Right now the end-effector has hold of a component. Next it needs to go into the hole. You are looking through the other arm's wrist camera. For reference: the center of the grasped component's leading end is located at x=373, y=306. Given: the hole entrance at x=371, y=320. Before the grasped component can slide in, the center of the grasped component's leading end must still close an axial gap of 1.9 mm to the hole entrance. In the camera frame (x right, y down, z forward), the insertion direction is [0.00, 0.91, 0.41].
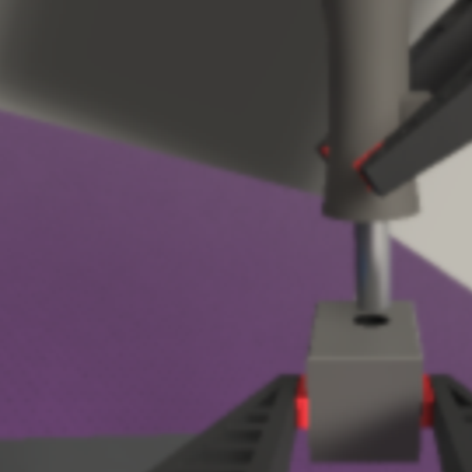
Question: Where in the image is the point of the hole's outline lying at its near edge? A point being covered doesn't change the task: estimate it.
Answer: x=371, y=326
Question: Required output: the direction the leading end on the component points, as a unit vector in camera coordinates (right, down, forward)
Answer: [0.03, 0.91, 0.41]
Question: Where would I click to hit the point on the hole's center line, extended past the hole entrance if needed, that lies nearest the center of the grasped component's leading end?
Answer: x=371, y=310
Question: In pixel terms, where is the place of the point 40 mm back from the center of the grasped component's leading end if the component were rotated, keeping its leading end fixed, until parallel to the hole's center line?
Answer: x=374, y=68
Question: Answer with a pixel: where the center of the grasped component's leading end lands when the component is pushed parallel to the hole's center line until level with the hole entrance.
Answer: x=373, y=316
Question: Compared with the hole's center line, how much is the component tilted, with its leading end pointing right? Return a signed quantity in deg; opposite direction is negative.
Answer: 1
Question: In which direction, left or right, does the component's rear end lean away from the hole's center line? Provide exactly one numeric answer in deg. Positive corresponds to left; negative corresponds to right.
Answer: 1
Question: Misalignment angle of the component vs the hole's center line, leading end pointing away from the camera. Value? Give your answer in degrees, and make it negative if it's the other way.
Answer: 0
